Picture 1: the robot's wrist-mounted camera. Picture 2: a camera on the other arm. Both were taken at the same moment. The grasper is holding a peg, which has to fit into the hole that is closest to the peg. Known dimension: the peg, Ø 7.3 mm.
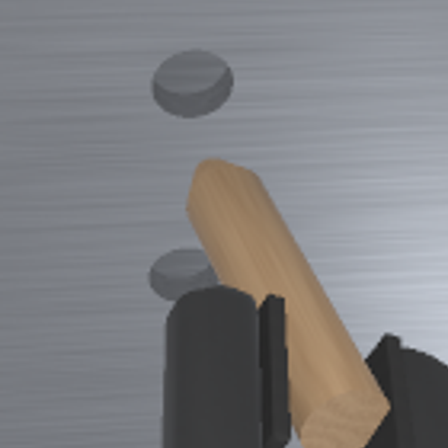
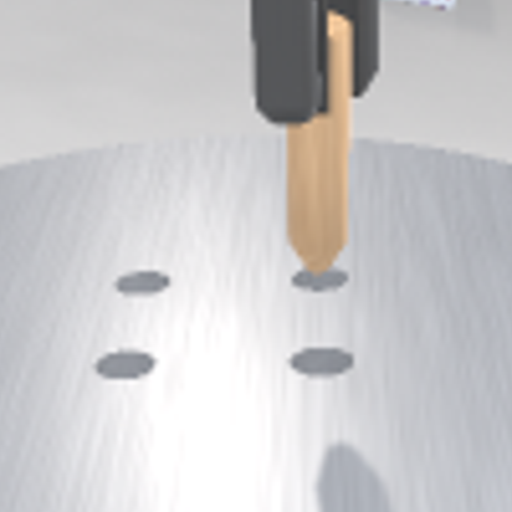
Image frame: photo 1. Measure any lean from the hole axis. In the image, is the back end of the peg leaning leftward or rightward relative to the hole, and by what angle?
Rightward, 12°
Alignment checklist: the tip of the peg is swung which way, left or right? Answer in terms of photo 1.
left
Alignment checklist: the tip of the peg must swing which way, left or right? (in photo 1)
right
